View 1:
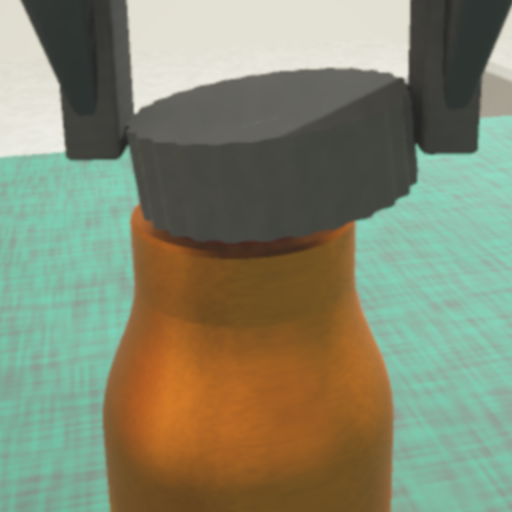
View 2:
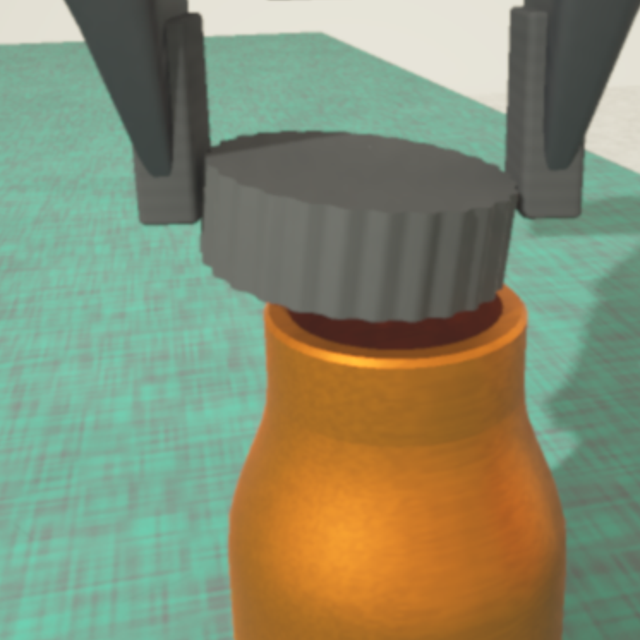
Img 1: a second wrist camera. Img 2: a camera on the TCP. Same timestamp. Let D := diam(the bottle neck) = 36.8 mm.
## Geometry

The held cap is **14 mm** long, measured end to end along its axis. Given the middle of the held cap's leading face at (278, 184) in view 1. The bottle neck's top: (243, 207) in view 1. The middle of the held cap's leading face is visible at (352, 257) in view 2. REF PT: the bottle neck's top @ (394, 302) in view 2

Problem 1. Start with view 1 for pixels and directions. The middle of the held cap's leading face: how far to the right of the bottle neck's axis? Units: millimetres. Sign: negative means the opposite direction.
6
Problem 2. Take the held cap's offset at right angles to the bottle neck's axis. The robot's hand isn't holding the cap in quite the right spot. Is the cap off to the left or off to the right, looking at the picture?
It's off to the right.
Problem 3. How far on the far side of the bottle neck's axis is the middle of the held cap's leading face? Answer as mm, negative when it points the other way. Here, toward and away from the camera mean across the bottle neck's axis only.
-4
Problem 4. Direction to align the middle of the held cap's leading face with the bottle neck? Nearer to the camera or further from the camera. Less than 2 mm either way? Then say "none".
Further
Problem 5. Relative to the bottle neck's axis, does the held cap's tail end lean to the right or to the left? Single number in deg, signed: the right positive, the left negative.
-7
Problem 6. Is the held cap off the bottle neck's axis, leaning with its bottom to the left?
No
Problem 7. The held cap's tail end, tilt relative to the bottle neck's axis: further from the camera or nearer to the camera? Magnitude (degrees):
0°
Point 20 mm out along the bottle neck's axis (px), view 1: (239, 87)
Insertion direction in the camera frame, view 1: [0.02, 0.96, 0.28]
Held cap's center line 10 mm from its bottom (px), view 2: (359, 190)
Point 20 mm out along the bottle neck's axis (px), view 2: (393, 163)
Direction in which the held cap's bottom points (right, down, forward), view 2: [-0.10, 0.96, 0.28]
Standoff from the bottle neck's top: 5 mm
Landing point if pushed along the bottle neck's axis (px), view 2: (353, 291)
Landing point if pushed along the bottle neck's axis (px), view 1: (278, 216)
